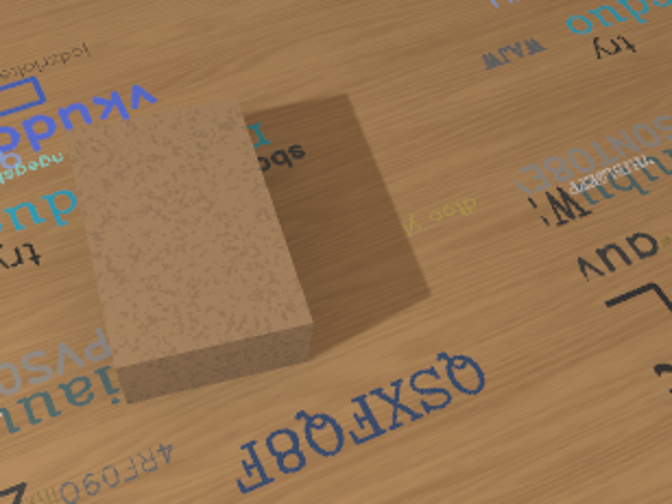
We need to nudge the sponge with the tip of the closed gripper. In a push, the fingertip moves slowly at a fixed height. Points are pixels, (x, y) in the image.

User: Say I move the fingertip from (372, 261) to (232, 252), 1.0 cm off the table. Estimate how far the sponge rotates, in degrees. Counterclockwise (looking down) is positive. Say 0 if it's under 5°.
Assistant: 0
